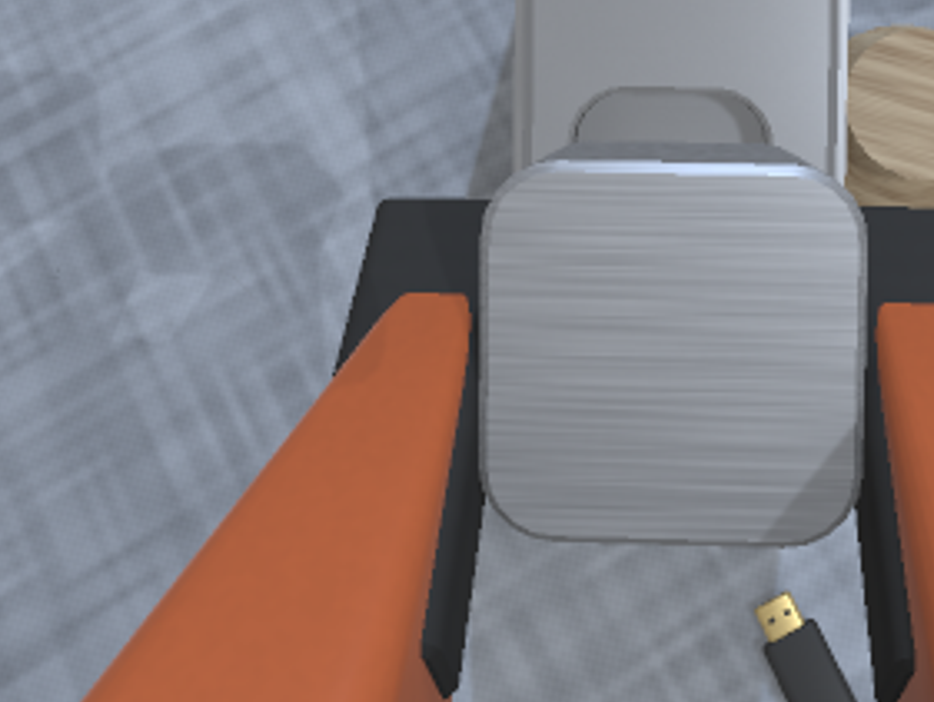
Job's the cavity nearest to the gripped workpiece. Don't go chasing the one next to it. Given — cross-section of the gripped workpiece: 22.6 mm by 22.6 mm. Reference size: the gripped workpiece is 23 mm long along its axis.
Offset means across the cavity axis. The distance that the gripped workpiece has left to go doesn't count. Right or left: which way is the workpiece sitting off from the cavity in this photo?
right
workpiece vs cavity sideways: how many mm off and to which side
0.8 mm, right
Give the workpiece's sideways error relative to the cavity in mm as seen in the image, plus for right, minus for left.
+0.8 mm
